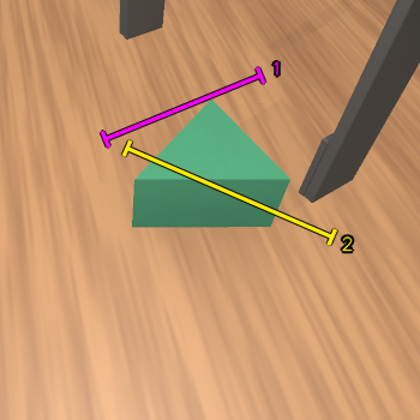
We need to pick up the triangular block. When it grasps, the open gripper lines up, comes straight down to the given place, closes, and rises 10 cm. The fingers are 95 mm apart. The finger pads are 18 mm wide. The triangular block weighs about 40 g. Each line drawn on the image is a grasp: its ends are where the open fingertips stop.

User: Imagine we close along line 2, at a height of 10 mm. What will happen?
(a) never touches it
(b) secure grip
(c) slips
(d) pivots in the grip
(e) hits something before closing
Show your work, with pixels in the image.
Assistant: Open fingertips: (127, 148) and (332, 237)
Way in: clear.
The fingers overlap it by 20 mm from their tips.
Width at the pads: 48 mm
Once gripped, the pads press on it head-on.
Weight: about 40 g
Center of mass: (206, 175), 8 mm horizontally from the middle of where it's gripped
The pads can hold that.
Answer: b
